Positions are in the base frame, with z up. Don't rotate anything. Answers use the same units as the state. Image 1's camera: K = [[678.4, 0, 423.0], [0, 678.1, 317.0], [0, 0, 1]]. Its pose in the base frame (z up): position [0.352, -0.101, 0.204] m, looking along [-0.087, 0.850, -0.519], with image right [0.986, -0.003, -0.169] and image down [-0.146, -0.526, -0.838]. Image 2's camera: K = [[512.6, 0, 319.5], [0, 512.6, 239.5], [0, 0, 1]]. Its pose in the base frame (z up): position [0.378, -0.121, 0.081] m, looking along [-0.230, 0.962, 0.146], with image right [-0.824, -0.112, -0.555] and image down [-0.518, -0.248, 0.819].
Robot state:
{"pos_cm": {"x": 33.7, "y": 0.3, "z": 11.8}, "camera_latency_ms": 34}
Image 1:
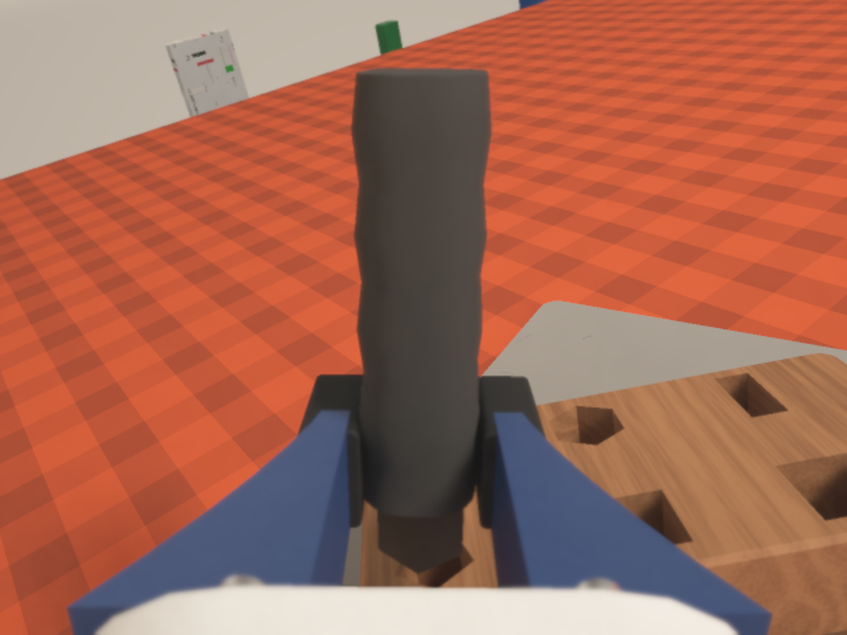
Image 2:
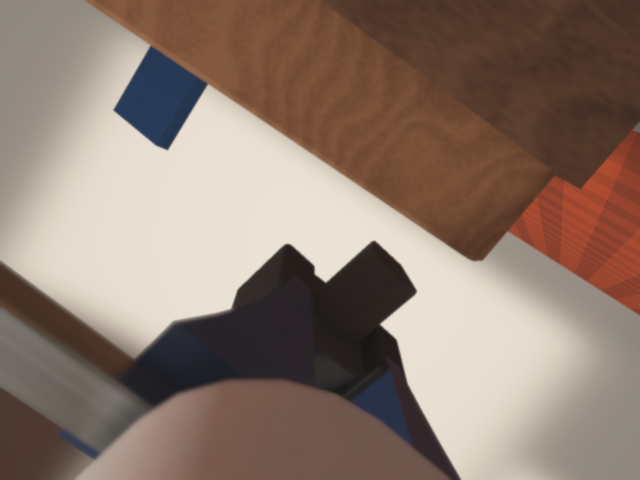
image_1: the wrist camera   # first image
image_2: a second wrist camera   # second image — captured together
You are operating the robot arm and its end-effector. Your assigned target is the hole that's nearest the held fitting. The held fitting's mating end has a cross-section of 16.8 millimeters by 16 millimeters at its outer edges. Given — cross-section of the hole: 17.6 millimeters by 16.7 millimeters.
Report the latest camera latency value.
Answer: 34 ms

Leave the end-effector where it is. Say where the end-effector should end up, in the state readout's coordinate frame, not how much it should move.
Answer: {"x": 33.7, "y": 0.3, "z": 11.8}
